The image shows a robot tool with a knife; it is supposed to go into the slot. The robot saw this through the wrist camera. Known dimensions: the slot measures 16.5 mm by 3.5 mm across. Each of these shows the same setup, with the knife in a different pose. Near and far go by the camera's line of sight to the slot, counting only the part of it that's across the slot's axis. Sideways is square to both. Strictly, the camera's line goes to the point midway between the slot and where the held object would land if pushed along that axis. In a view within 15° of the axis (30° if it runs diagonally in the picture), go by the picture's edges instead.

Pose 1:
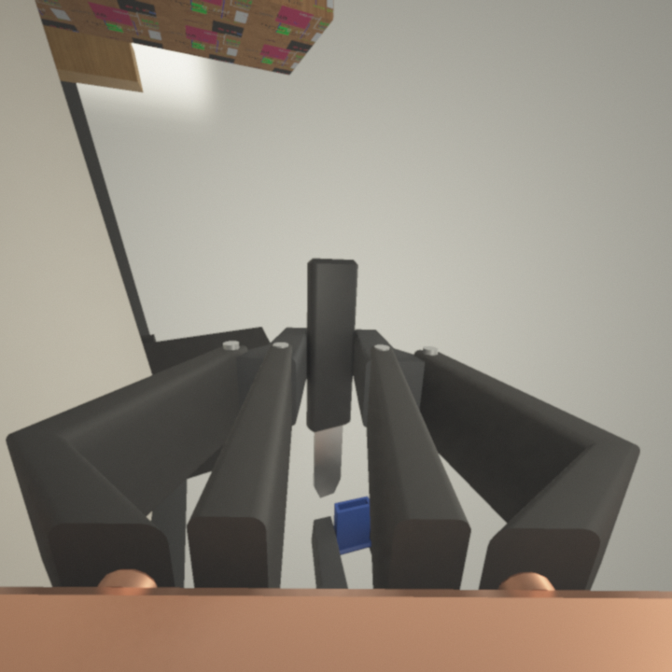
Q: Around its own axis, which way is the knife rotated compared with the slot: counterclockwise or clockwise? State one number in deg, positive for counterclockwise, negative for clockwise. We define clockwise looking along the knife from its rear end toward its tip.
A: 9.8

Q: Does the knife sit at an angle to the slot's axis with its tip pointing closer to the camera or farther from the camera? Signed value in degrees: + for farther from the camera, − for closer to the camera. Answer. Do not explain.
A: 0.0

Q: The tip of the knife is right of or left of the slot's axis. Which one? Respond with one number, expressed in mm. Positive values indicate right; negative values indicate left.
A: -14

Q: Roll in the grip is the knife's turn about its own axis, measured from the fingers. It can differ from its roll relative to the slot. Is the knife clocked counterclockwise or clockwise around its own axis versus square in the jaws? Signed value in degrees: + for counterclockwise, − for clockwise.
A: 25.2

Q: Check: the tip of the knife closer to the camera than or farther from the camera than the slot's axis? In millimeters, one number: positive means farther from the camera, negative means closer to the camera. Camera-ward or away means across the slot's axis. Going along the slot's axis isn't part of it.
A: -5

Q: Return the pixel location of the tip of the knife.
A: (326, 495)

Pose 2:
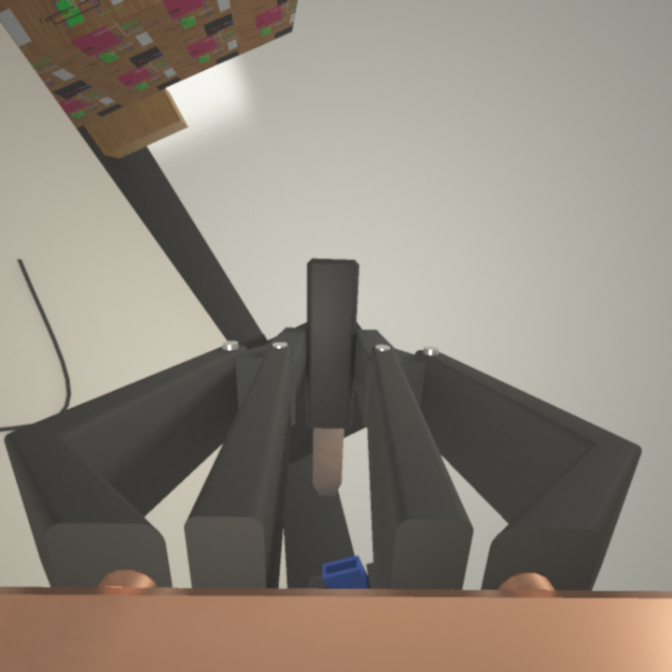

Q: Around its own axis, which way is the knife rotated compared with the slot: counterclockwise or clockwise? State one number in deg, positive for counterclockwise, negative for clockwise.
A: 0.0

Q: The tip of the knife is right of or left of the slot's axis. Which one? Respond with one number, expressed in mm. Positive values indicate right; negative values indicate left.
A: 9

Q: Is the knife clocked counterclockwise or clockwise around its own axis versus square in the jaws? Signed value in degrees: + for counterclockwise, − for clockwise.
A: 0.0

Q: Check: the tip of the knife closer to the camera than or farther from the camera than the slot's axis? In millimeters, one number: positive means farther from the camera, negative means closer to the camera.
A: 12

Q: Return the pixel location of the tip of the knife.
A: (326, 495)

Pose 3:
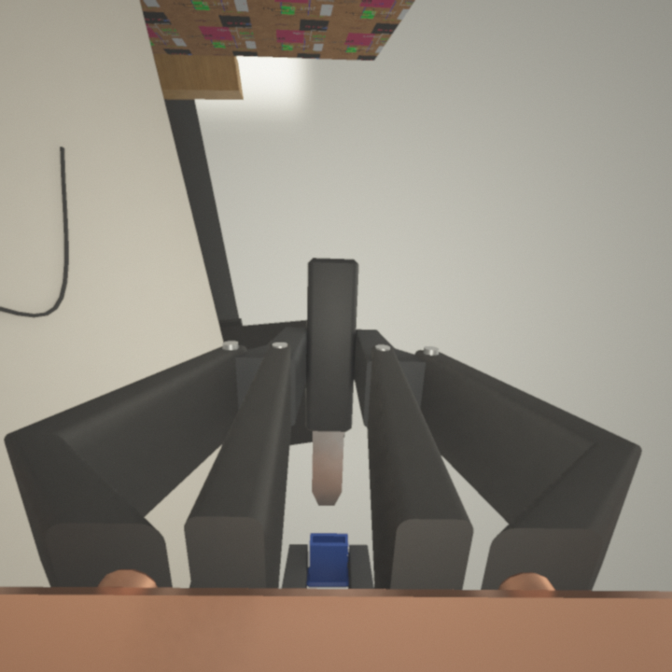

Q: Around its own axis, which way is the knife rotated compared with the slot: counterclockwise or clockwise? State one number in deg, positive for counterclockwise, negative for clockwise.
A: 0.0

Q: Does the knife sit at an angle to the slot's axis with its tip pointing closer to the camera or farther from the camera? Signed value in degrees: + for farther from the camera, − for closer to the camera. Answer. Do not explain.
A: -7.3

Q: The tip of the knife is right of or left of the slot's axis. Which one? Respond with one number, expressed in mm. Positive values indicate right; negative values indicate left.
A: -2

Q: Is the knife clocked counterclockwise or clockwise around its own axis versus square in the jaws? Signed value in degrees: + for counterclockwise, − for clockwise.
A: 0.0

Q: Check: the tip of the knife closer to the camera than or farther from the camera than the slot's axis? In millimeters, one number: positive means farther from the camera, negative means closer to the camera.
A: 2

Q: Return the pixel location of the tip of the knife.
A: (326, 505)

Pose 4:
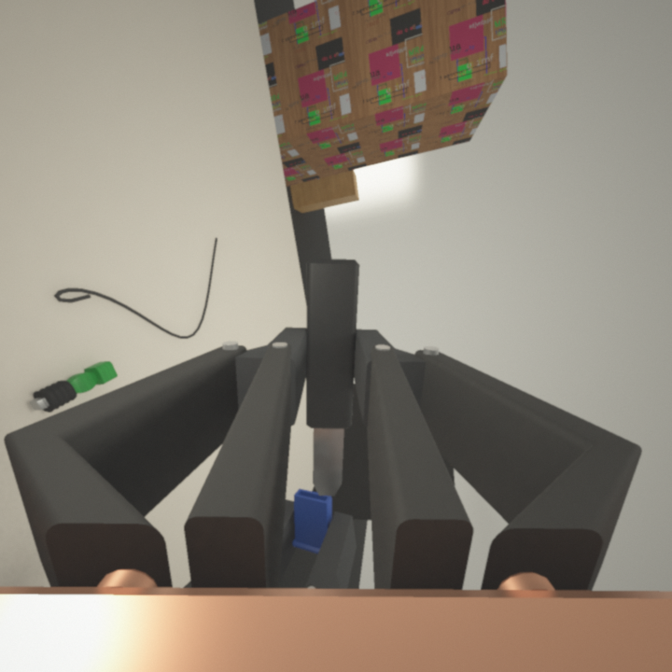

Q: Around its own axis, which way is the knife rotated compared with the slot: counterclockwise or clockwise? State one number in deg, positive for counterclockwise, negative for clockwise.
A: 22.6

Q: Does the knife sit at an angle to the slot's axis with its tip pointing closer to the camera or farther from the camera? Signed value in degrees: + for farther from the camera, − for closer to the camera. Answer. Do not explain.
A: 11.7

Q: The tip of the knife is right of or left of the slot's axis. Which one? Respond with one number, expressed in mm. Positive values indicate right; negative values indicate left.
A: 7

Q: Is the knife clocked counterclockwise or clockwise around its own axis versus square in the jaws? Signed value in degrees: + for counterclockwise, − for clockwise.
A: 0.0

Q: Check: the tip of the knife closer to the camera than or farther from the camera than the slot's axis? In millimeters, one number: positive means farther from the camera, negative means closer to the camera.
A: -5

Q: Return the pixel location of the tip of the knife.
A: (326, 495)

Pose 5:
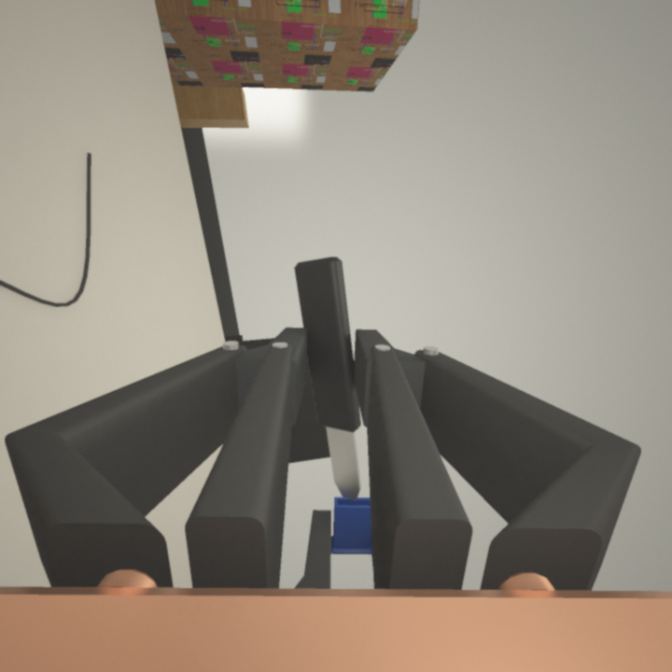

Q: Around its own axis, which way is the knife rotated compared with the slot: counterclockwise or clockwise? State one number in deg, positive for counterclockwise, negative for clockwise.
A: -32.0

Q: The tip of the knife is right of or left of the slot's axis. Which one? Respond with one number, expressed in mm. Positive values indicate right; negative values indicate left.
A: -2

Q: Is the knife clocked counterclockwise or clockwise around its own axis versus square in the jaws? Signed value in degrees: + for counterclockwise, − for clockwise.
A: -32.0

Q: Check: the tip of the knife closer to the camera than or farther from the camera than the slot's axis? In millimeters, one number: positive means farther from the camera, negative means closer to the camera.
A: 0

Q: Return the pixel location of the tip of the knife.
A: (349, 498)

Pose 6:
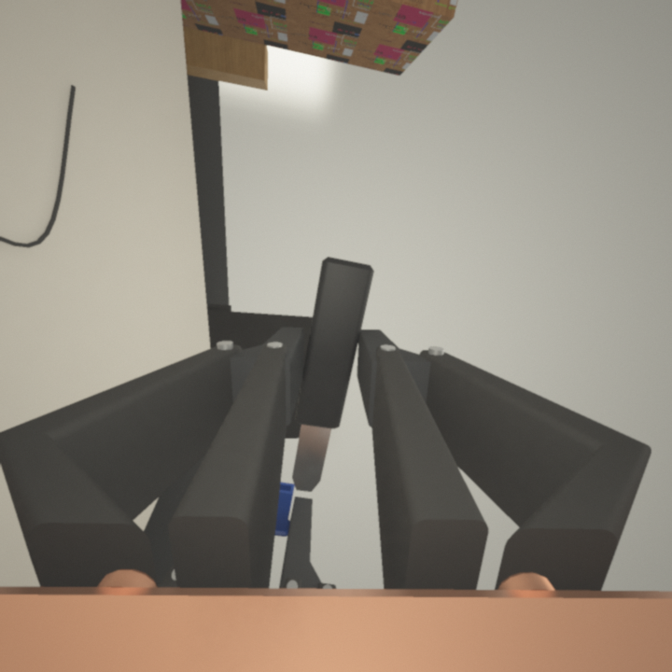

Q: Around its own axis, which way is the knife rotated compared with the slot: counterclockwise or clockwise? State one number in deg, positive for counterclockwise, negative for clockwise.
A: 1.8

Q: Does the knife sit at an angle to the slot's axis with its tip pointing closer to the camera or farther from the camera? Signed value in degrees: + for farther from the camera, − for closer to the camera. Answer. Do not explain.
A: 0.0

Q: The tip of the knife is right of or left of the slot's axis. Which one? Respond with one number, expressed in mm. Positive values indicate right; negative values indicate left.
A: 15

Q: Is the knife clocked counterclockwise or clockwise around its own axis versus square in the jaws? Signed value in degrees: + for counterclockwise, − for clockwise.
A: 1.7

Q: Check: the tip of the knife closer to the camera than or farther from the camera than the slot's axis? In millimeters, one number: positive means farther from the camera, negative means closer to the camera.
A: -1

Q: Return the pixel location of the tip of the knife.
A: (303, 490)

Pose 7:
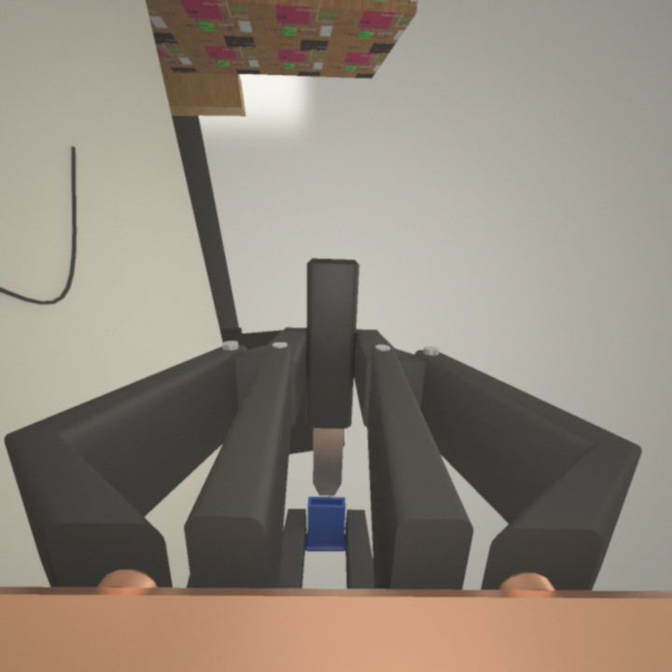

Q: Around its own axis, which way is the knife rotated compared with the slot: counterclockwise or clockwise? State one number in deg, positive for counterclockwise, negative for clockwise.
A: 0.0

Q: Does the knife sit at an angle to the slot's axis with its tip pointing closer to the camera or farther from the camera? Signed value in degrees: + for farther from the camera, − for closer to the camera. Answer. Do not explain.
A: 0.0

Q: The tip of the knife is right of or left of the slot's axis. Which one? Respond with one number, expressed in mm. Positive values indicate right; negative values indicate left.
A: 0

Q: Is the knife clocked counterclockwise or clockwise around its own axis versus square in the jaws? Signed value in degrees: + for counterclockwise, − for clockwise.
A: 0.0

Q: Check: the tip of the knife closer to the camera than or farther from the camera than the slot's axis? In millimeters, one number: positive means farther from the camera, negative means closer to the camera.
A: 0

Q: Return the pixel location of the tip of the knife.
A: (326, 495)

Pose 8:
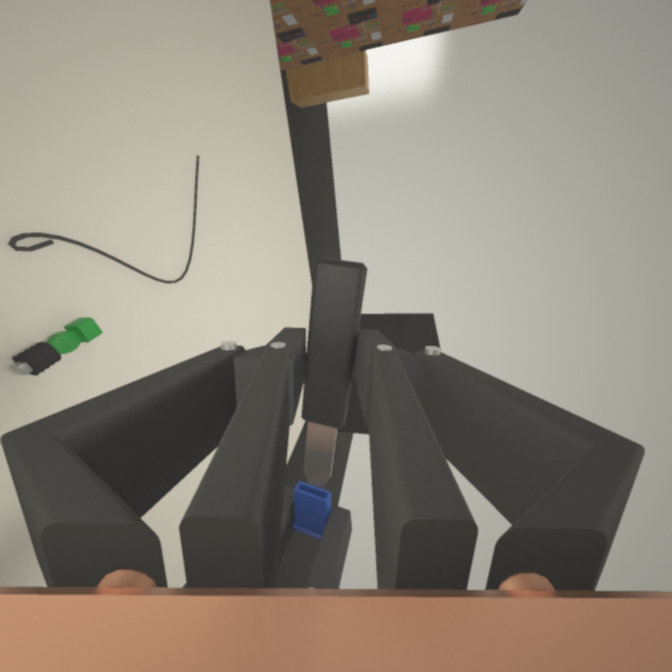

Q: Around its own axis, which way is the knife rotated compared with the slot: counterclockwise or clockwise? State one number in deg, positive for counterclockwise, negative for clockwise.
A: 9.1

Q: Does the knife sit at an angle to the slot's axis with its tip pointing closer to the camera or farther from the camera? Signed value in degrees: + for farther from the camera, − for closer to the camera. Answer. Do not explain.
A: 1.0

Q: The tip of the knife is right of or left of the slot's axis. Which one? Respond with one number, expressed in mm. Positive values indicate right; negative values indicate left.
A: 2

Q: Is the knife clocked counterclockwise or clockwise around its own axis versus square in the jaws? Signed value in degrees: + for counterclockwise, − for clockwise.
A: -13.0

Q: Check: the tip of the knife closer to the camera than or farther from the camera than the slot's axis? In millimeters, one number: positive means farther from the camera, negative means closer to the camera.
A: 0

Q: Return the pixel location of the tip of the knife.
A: (315, 485)
